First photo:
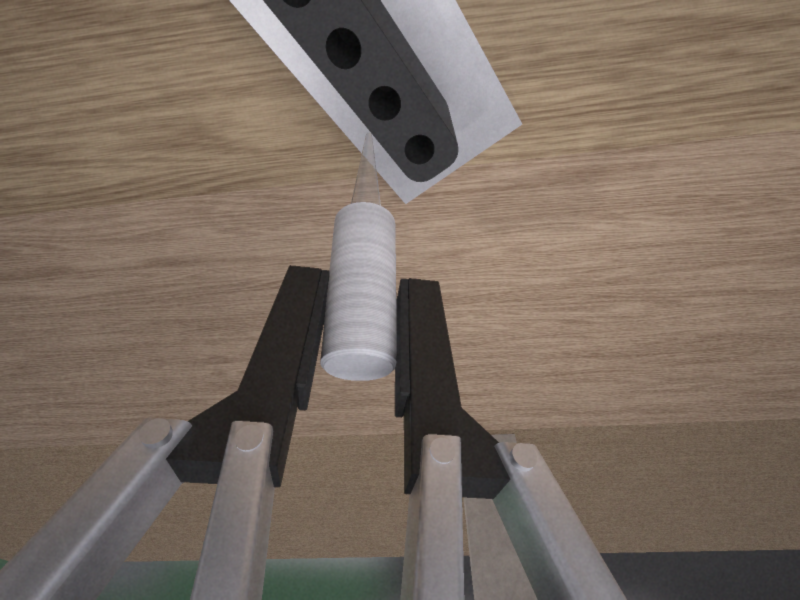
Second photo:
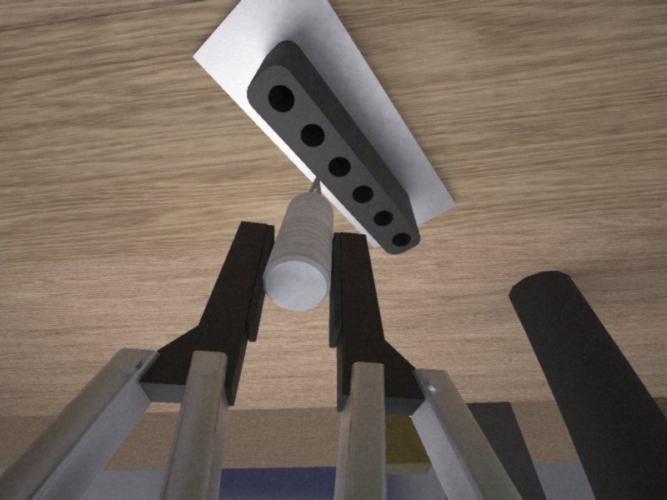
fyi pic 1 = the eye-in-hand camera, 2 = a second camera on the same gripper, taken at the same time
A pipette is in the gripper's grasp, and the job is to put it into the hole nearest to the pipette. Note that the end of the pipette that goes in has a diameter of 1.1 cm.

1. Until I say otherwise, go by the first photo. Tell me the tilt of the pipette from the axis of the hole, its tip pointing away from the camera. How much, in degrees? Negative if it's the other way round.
-13.0
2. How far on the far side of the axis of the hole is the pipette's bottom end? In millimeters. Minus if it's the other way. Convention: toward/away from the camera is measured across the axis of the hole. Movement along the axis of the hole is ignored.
-2
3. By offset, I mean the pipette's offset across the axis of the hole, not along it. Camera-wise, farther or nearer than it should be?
Nearer
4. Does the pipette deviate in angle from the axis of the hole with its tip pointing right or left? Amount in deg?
left, 3.2°
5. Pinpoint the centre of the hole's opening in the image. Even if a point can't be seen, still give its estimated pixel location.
(384, 103)
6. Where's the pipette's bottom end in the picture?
(368, 135)
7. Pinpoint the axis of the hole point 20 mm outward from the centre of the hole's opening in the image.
(383, 119)
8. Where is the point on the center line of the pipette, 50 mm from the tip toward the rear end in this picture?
(364, 239)
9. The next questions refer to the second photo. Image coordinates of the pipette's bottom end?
(317, 178)
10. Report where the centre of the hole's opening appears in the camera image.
(312, 135)
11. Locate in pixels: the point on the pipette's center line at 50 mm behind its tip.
(309, 220)
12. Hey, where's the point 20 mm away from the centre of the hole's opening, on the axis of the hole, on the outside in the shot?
(310, 151)
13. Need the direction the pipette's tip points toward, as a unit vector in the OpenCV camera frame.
[0.02, -0.51, 0.86]
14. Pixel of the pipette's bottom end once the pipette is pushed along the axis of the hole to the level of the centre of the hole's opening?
(320, 140)
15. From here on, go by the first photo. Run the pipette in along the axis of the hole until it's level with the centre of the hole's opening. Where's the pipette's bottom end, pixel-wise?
(374, 96)
